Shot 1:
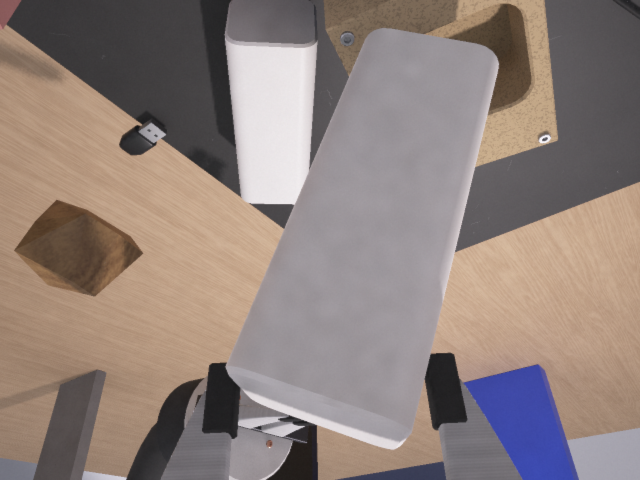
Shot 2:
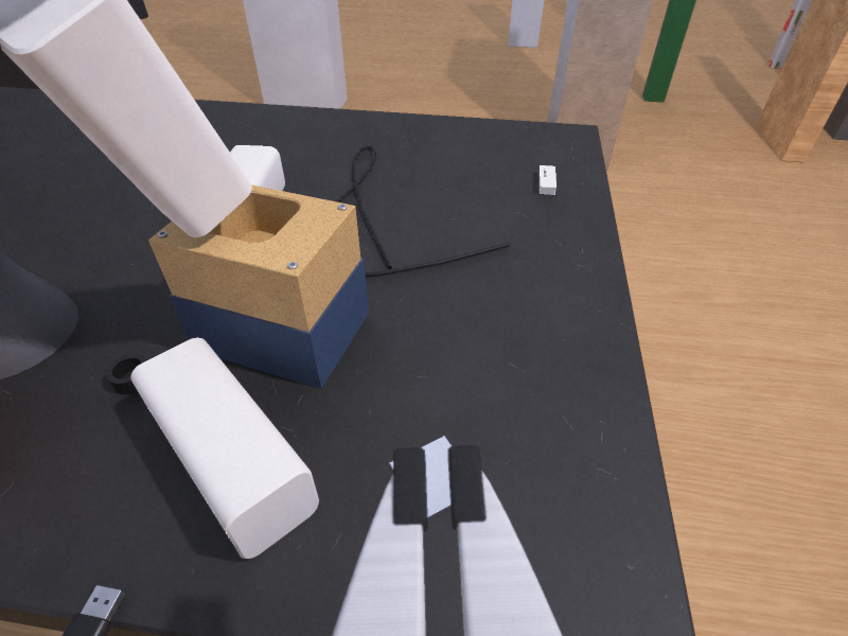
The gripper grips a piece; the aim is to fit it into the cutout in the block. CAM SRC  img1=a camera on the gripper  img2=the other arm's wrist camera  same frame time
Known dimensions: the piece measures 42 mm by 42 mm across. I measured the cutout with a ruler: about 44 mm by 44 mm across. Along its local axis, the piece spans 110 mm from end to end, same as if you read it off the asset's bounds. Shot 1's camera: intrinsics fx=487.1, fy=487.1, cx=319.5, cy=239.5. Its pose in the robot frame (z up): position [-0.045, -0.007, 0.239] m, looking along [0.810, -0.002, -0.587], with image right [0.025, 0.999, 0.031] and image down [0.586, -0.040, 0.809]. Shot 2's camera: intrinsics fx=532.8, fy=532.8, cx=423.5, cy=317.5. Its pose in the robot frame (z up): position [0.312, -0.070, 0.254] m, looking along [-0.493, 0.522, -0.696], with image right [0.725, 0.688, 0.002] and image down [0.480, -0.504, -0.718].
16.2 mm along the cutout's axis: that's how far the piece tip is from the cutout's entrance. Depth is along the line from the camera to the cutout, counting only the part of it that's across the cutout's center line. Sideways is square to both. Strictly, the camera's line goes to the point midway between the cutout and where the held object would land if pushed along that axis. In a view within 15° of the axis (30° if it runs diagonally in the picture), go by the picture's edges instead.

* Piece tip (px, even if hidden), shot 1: (424, 86)
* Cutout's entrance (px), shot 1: (465, 75)
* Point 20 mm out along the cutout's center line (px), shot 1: (477, 110)
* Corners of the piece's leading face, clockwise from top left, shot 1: (369, 25), (500, 48), (471, 138), (365, 115)
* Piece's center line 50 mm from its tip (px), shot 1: (384, 208)
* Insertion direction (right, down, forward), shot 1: [-0.03, -0.81, 0.59]
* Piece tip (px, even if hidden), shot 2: (205, 197)
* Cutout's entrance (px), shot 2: (251, 214)
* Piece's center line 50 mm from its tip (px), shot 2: (148, 127)
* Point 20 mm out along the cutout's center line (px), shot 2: (242, 183)
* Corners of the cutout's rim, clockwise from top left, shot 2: (194, 228), (240, 188), (305, 202), (264, 244)
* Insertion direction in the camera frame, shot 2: [0.00, 0.72, 0.70]
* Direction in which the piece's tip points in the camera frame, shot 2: [0.15, 0.42, 0.90]
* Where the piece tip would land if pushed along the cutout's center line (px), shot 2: (213, 223)
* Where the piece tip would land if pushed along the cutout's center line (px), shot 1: (417, 57)

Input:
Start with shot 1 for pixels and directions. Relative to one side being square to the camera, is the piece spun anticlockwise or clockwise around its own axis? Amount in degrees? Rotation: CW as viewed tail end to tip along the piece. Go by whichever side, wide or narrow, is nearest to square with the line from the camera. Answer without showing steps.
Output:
Anticlockwise, 6°

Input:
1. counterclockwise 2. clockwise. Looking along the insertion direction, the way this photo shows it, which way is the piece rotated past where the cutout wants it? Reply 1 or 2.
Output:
2

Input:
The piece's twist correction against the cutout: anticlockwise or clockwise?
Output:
The twist correction is anticlockwise.

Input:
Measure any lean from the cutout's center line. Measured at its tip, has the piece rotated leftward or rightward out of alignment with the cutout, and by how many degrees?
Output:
Rightward, 22°

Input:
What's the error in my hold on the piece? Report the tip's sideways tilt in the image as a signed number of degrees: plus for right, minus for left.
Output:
22°

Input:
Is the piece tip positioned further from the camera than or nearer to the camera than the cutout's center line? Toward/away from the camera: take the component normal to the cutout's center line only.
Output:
Nearer

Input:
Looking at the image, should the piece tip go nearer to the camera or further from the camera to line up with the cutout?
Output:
Further
